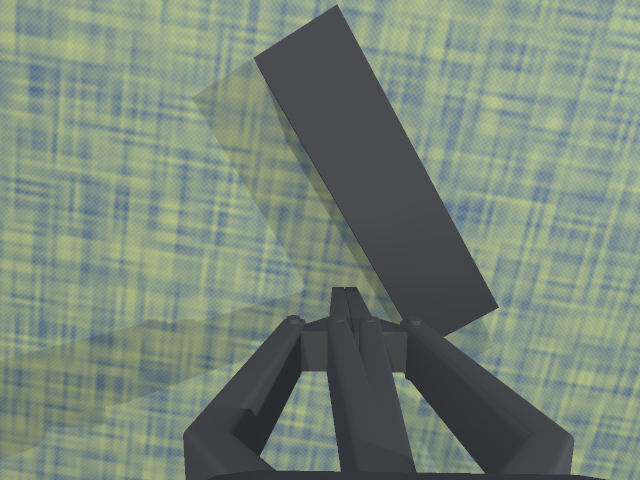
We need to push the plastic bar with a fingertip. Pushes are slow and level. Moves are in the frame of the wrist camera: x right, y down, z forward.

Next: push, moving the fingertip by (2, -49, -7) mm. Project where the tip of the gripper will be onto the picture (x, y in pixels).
(349, 197)

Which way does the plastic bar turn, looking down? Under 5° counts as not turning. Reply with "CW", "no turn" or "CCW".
no turn

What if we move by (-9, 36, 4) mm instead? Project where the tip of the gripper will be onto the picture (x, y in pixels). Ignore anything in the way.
(325, 373)

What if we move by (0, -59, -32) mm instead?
(350, 164)
